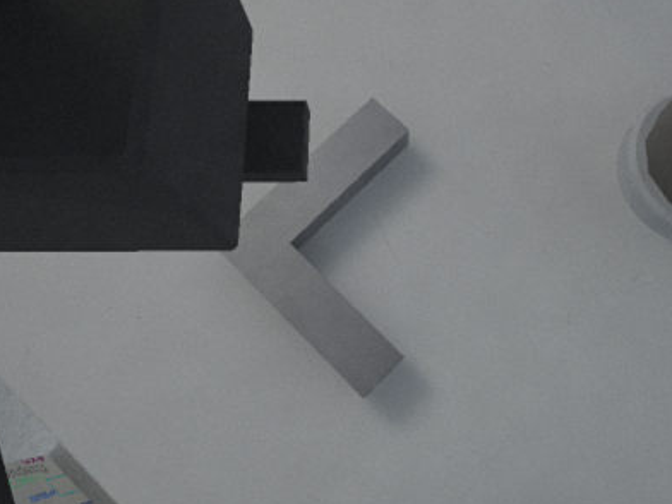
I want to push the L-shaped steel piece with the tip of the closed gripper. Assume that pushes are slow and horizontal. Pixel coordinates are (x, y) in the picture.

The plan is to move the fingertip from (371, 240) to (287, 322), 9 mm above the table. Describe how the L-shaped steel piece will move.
It slides, and turns clockwise by about 15° (seen from above).
